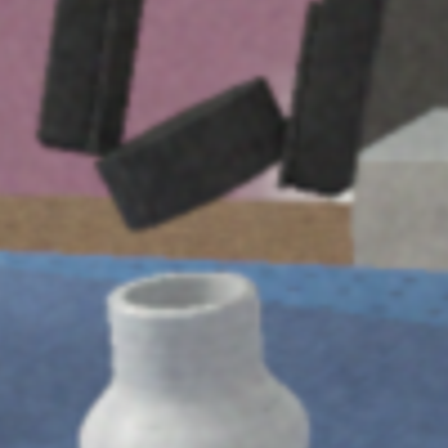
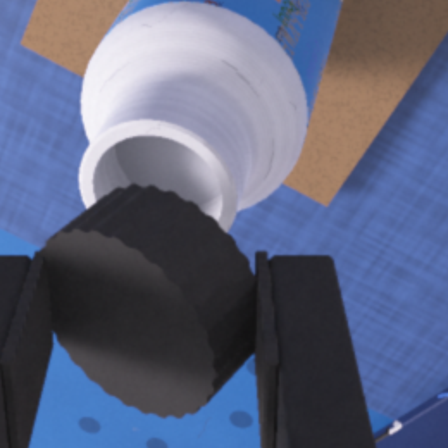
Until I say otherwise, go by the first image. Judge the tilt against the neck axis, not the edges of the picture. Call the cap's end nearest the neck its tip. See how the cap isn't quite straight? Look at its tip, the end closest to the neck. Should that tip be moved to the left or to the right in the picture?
Left

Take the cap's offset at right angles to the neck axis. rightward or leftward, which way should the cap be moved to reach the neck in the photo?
leftward

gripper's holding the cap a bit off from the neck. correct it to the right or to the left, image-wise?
to the left

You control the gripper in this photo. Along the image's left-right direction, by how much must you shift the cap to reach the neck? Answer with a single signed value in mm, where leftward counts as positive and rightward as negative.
+7.7 mm

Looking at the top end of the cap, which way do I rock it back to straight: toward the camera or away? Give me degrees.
Toward the camera, 3°

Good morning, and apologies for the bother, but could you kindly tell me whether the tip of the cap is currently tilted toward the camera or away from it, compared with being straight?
Toward

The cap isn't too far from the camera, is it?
No, it isn't.
